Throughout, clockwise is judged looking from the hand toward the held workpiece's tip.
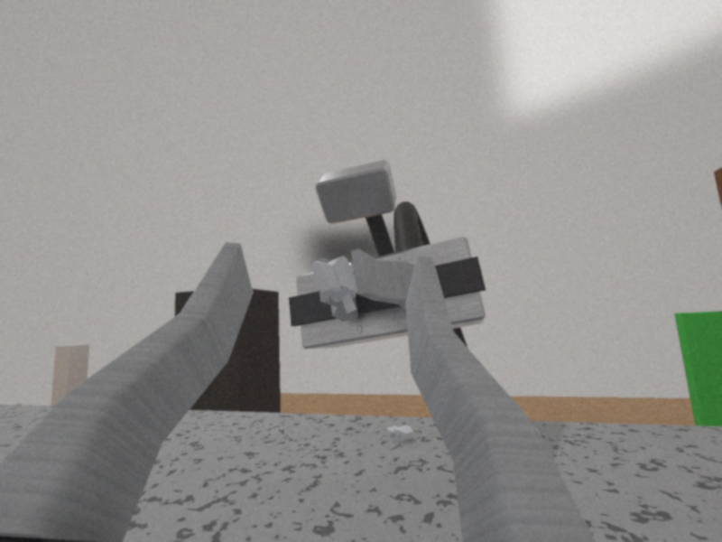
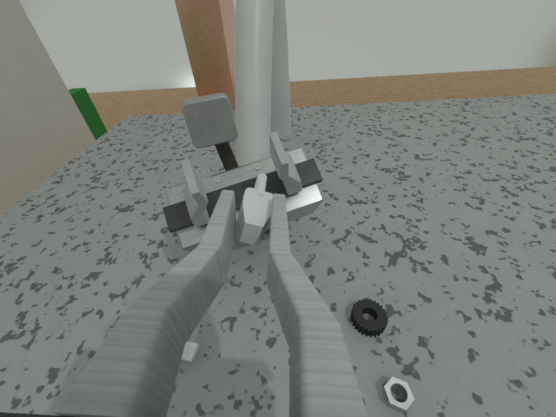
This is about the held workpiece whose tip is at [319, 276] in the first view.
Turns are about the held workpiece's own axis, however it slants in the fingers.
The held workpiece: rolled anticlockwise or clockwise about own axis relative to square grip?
clockwise
